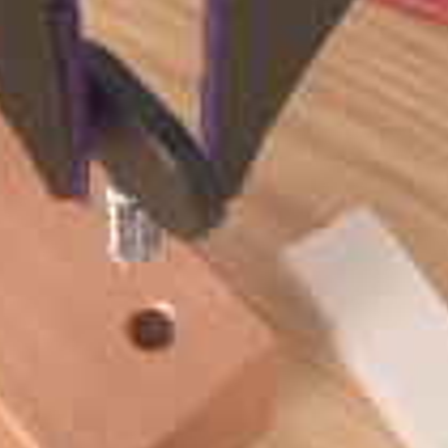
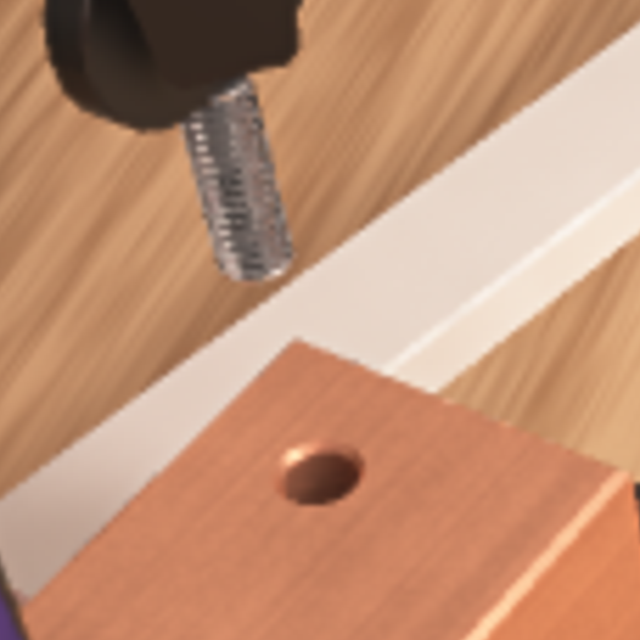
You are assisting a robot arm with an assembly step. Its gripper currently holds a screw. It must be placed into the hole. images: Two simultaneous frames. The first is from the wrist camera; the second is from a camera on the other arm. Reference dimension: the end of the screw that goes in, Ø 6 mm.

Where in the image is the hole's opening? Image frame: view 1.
(151, 327)
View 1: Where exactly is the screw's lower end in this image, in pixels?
(134, 243)
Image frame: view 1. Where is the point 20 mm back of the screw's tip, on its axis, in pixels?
(134, 164)
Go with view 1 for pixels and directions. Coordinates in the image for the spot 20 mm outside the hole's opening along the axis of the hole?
(149, 260)
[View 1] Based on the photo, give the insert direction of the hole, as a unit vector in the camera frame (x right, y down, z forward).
[0.00, 0.53, 0.85]
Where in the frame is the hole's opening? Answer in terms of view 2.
(319, 472)
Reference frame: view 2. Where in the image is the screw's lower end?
(256, 260)
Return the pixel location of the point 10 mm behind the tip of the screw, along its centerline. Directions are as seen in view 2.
(229, 151)
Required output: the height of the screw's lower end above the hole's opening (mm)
24 mm
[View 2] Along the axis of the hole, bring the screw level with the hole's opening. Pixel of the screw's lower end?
(323, 487)
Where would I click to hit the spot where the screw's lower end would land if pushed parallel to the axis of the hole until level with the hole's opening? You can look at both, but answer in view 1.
(138, 326)
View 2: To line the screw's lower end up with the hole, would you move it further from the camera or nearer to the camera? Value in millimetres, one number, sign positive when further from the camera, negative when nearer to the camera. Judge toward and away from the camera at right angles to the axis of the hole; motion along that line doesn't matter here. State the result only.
+2
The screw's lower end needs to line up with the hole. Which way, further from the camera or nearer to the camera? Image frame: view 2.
Further
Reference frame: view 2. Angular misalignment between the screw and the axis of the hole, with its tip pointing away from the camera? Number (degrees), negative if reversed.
-2
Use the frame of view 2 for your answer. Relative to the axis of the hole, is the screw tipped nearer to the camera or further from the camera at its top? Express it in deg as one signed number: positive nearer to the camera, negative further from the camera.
-2
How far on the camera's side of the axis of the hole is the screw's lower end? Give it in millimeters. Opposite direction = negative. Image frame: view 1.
0
